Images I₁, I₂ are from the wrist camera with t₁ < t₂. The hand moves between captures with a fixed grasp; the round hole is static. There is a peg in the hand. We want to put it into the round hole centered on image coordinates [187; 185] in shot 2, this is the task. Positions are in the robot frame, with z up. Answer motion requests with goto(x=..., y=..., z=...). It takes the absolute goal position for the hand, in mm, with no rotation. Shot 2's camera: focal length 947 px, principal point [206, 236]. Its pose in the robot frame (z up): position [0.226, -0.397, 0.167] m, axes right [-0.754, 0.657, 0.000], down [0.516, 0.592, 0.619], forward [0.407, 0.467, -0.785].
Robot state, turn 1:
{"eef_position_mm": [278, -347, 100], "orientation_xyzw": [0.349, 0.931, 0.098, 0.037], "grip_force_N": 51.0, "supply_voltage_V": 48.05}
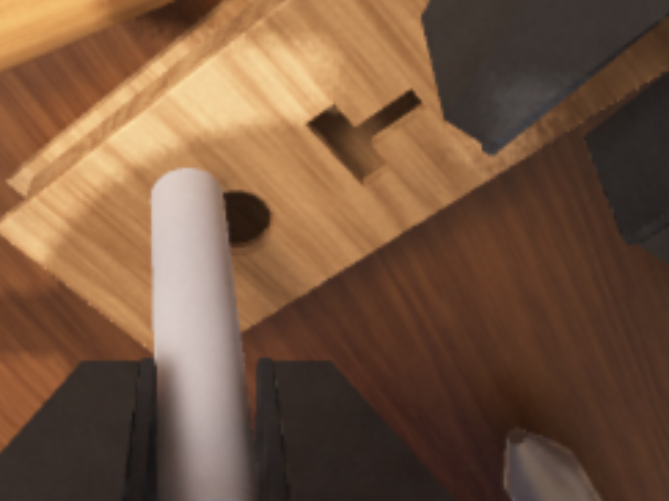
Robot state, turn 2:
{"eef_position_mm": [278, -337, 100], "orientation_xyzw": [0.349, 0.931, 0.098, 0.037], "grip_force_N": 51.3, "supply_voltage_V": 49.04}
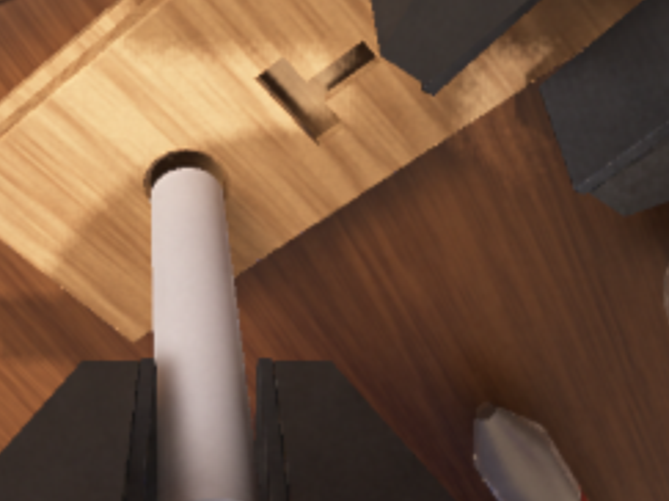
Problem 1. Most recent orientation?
[0.349, 0.931, 0.098, 0.037]

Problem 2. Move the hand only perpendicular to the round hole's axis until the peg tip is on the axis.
goto(x=278, y=-337, z=100)

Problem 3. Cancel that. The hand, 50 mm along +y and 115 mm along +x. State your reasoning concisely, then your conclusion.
Now at [278, -337, 100]
Move by [115, 50, 0]
x: 278 + 115 = 393
y: -337 + 50 = -287
z: 100 + 0 = 100
=> goto(x=393, y=-287, z=100)

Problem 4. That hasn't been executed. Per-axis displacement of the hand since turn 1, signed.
[0, 10, 0]
